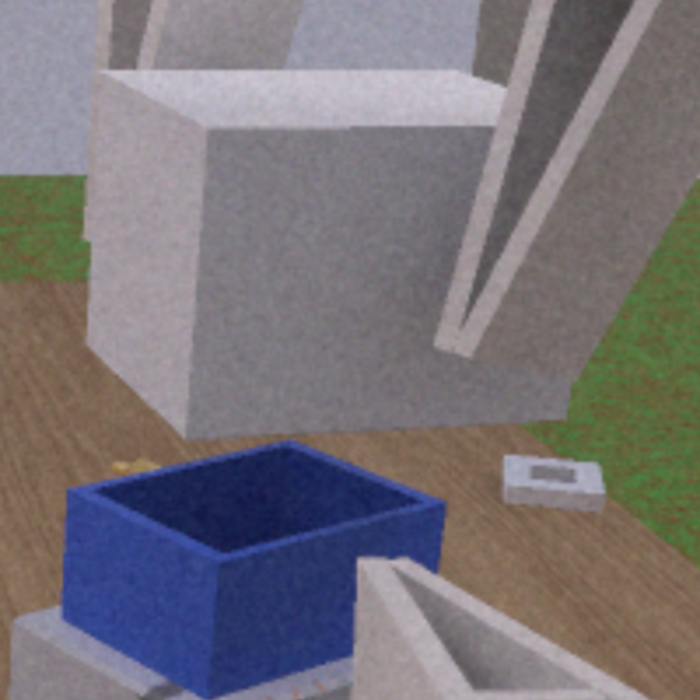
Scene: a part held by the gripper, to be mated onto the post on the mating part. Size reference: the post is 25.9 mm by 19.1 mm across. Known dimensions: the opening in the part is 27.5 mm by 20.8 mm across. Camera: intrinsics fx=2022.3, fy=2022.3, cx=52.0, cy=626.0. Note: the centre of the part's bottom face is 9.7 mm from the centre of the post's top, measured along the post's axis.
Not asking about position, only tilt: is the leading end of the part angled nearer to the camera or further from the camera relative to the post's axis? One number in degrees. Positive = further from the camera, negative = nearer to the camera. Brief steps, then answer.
Leading end at [316, 383]
20 mm back along its center line: [340, 139]
If it were straight, that would be at [340, 139]
The difference has a component of 0.0 px further from the camera
At about 2.25 px/mm, that's 0.0 / 2.25 = 0.0 mm
Its back end leans asin(0.0 / 20) = 0° that way
Answer: 0
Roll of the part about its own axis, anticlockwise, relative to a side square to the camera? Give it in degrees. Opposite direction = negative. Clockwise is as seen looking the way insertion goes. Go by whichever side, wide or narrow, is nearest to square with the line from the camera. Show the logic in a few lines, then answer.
Across its leading end, its midline runs from [132, 392] to [490, 375]
Square to the camera, that would run from [123, 367] to [513, 400]
So it's rolled about 25° anticlockwise
Answer: 25
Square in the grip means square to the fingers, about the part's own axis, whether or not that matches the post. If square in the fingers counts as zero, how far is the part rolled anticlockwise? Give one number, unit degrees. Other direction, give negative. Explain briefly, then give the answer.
Across its leading end, its midline runs from [132, 392] to [490, 375]
Square in the fingers, that would run from [179, 418] to [437, 353]
So it's rolled about 26° clockwise
Answer: -26
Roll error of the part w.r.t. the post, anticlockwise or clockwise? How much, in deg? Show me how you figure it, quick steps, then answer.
Across its leading end, its midline runs from [132, 392] to [490, 375]
Matched to the post, that would run from [168, 413] to [448, 357]
So it's rolled about 21° clockwise
Answer: 21° clockwise
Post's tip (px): [257, 495]
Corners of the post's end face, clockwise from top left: [67, 489], [290, 439], [447, 502], [218, 562]
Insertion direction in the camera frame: [-0.04, 0.91, 0.40]
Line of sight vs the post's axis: 70°
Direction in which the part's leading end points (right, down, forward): [-0.04, 0.91, 0.40]
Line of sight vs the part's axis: 73°
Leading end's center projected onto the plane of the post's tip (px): [305, 494]
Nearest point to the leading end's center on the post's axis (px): [267, 384]
